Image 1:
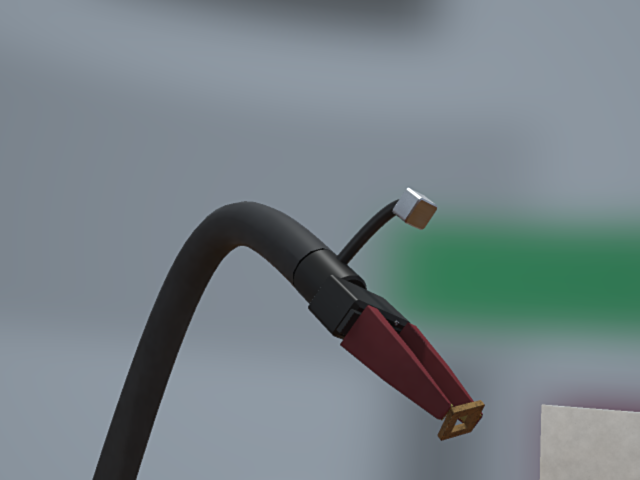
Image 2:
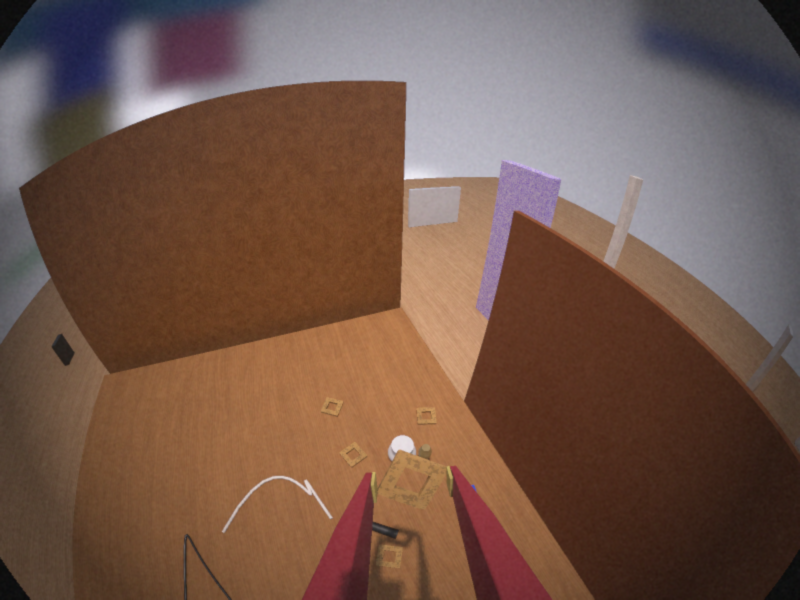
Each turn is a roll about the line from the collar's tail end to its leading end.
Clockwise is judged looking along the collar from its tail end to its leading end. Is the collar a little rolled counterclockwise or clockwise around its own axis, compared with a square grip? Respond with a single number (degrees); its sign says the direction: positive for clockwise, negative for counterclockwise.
29.0
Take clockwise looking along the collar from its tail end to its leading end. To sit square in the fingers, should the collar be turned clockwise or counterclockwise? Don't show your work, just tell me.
counterclockwise
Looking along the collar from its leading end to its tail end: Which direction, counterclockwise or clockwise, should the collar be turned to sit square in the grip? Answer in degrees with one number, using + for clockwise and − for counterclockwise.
29.0
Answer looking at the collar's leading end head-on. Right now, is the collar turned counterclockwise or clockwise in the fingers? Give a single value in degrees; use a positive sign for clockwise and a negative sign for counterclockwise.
-29.0
